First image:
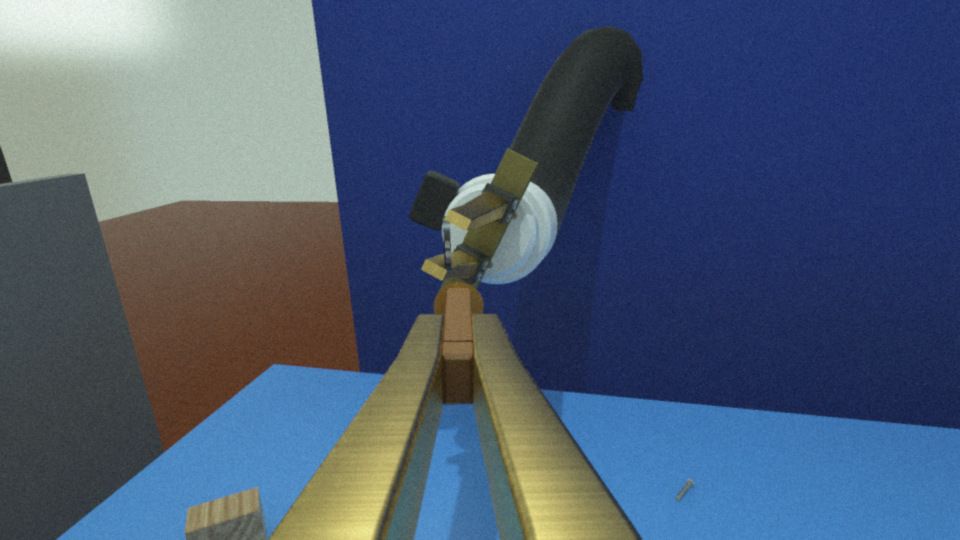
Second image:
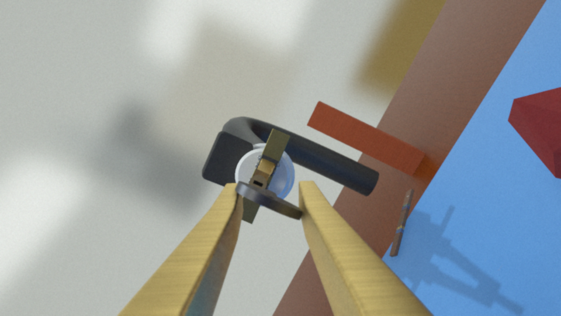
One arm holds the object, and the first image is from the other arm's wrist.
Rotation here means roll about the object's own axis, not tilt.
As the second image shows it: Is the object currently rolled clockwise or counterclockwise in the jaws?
clockwise
